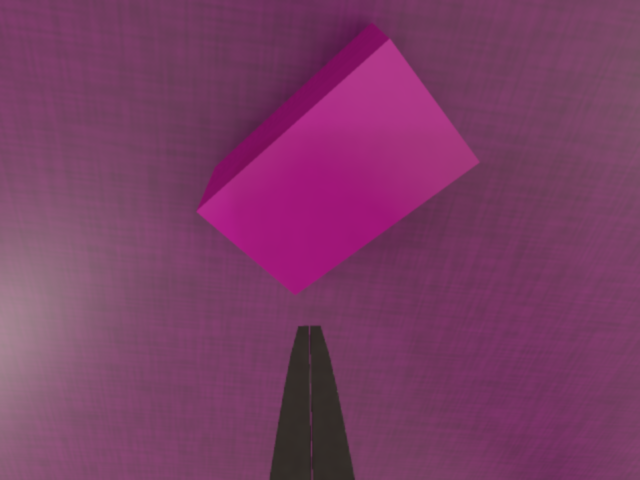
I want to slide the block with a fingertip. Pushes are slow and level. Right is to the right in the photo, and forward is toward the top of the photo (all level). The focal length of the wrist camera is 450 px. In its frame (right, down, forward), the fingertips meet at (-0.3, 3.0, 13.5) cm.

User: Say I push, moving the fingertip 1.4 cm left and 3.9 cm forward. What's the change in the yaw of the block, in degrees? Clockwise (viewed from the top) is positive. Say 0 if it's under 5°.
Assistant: 28

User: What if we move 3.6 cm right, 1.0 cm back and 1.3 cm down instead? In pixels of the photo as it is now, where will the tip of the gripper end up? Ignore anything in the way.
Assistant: (415, 332)

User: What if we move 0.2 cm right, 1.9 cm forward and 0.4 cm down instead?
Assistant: (317, 281)

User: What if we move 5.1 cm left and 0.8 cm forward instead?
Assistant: (130, 323)

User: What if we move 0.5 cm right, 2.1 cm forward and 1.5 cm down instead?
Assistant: (325, 254)

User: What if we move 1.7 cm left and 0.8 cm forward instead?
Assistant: (248, 321)
